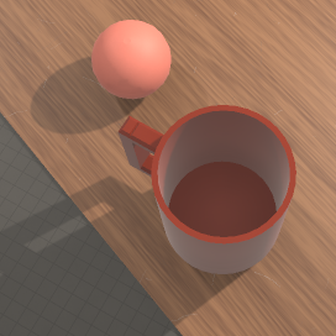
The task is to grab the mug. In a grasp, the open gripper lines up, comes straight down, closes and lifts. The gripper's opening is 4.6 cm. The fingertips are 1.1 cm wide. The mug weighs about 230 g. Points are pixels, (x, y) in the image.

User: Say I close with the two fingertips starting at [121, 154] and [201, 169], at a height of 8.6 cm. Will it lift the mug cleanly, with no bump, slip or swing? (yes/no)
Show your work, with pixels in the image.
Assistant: Way in: clear.
The fingers overlap it by 1.0 cm from their tips.
Width at the pads: 0.4 cm
Once gripped, the pads press on it head-on.
Weight: about 230 g
Center of mass: [214, 193], 3.2 cm horizontally from the middle of where it's gripped
The pads can hold that.
Answer: yes
